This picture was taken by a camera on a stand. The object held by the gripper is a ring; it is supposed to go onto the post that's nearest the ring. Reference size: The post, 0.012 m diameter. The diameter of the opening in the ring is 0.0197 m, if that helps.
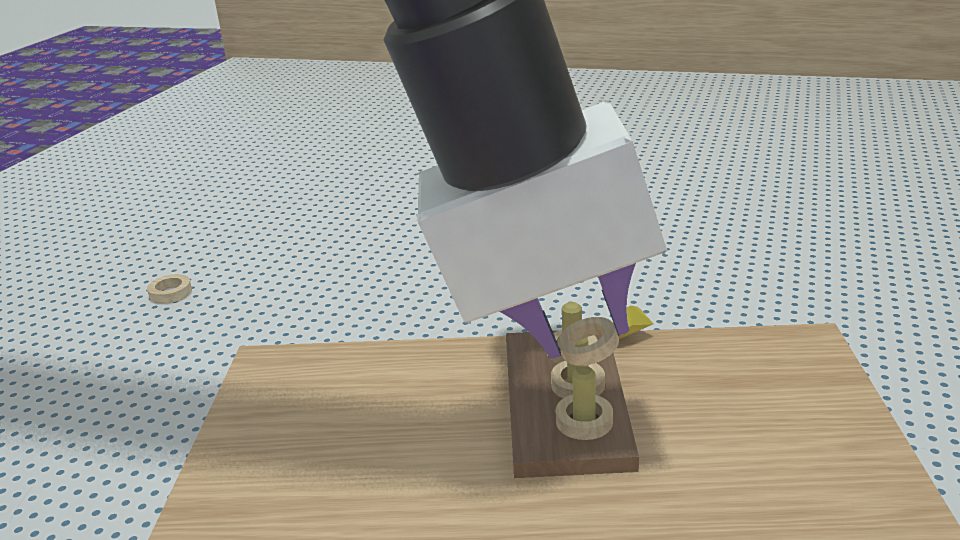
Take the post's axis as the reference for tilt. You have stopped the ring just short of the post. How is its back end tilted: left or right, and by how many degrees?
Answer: Left, 17°
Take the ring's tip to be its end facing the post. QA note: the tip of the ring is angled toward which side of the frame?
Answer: Right
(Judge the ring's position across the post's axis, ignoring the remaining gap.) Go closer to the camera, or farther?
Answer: Closer.
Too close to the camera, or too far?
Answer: Too far.
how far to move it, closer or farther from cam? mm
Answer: closer, 2.9 mm
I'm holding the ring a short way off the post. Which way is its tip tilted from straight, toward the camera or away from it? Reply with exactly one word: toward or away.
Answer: away
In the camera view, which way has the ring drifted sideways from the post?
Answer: To the right
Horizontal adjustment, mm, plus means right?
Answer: -3.6 mm
